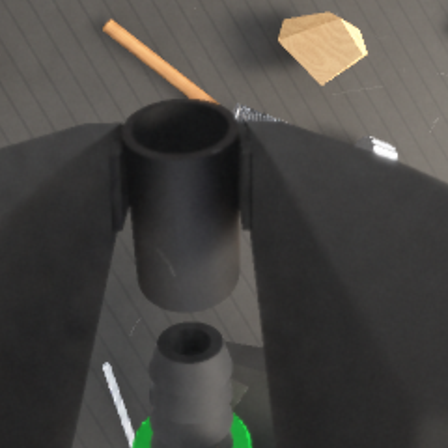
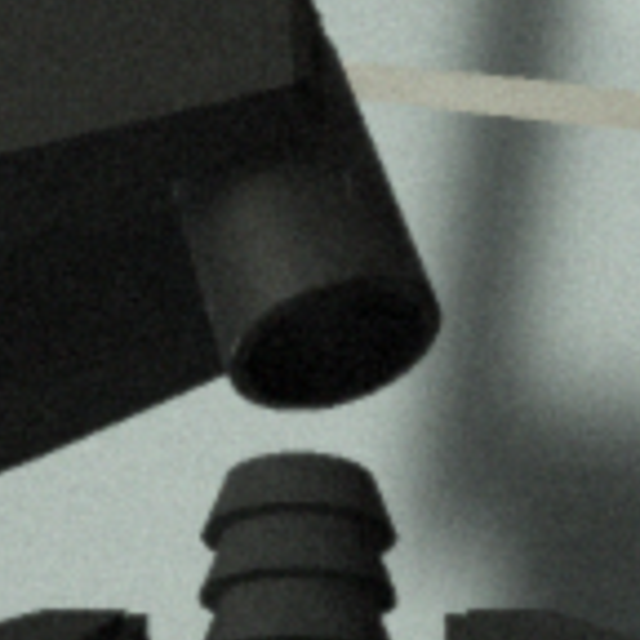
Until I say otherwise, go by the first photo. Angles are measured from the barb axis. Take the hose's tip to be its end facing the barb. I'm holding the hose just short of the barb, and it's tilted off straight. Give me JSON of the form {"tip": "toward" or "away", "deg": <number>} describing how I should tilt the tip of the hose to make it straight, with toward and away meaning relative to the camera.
{"tip": "toward", "deg": 17}
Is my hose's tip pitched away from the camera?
Yes.
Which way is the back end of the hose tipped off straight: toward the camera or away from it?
The back end is tipped toward the camera.
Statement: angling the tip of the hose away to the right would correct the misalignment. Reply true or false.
false
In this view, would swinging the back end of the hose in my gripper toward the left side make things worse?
Yes
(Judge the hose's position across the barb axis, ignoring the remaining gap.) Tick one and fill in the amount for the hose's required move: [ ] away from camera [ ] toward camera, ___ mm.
Toward camera, 3 mm
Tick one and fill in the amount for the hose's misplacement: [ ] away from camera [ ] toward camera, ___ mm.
Away from camera, 3 mm
